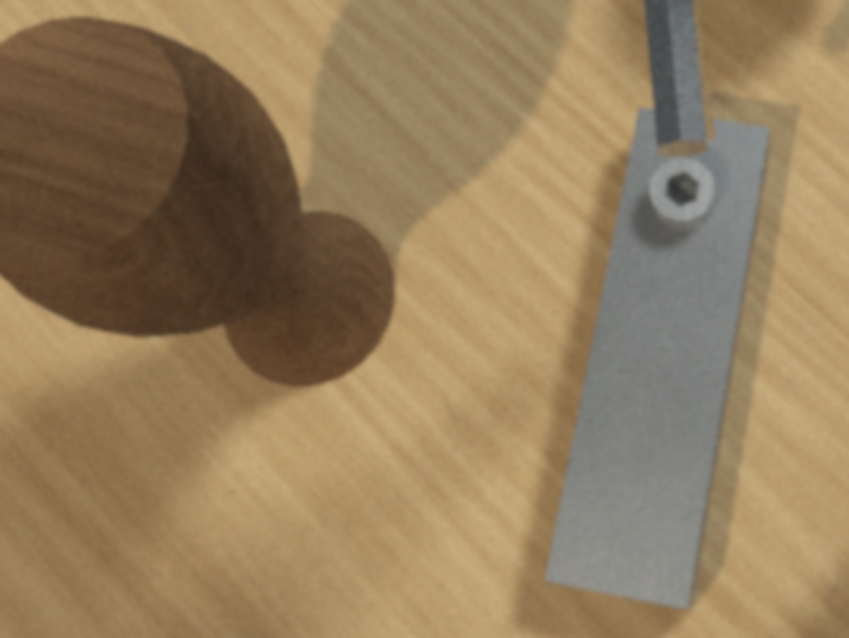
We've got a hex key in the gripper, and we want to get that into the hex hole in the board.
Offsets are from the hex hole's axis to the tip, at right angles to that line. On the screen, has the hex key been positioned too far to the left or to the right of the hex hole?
It has been positioned too far to the right.
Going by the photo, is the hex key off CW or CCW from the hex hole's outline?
It's off 16° CCW.
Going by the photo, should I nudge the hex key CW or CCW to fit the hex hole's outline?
Nudge it 16° CW.
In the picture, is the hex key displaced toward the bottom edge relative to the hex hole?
Yes
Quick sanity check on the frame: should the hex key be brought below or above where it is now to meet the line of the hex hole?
Above
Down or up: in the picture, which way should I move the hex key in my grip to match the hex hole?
up
